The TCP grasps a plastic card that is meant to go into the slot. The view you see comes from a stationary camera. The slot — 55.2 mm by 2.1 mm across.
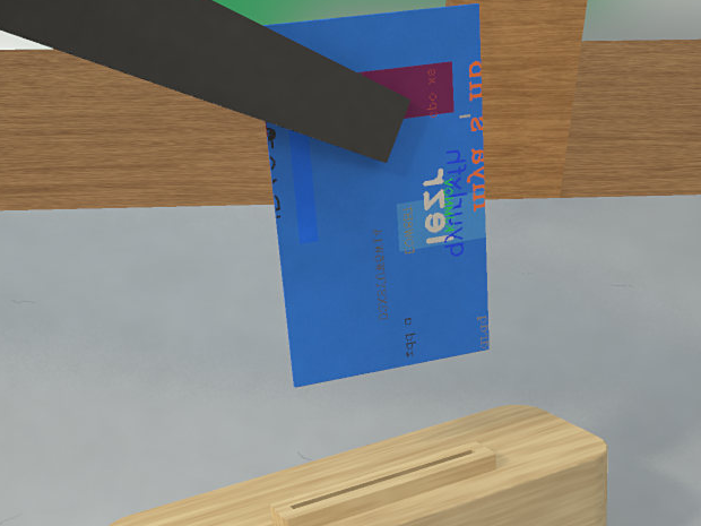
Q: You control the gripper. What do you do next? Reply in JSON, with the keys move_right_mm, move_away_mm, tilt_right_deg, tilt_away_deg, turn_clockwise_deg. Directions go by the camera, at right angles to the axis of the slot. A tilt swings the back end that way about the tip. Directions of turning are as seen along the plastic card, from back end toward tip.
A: {"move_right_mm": -4.0, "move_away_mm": -6.8, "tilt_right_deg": 0, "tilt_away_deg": 0, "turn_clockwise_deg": -9}
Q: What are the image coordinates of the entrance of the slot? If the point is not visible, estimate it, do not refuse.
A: (386, 478)
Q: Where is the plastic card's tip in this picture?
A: (393, 367)
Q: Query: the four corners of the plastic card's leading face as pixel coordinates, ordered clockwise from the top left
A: (298, 385), (483, 349), (484, 350), (299, 387)
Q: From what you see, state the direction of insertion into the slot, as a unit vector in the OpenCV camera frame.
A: [0.09, 0.93, 0.36]
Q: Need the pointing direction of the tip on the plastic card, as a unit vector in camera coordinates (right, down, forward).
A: [0.09, 0.93, 0.36]
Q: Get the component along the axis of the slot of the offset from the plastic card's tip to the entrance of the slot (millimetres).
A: 28.2 mm
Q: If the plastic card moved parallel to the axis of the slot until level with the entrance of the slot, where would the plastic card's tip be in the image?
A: (400, 465)
